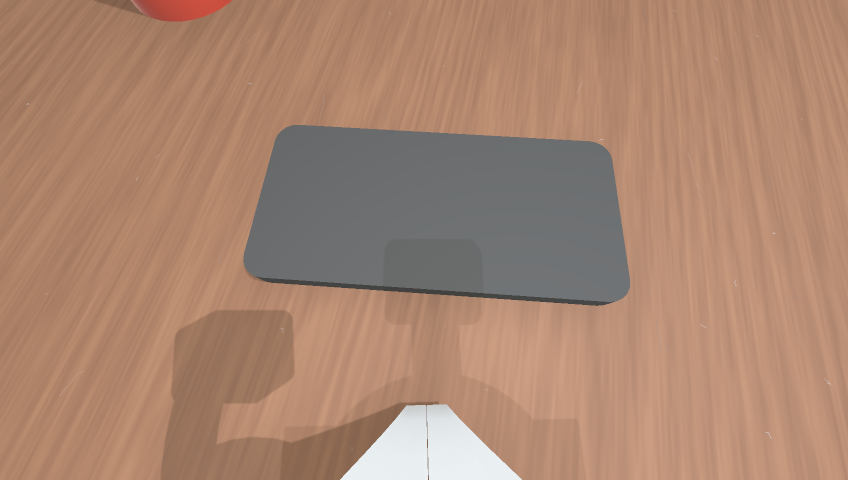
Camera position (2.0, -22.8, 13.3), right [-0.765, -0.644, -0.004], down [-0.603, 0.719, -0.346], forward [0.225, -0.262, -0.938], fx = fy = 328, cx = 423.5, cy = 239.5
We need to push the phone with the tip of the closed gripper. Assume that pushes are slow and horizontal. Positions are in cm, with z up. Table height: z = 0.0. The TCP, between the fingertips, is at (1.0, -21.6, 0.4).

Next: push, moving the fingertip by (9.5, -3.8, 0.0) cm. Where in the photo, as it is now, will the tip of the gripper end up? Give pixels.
(318, 184)

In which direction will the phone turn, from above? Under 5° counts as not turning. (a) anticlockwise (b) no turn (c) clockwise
c

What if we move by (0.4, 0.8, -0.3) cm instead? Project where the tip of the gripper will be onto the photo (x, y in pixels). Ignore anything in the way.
(404, 419)

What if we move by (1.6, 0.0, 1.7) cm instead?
(388, 381)

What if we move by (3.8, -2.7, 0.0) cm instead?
(396, 282)
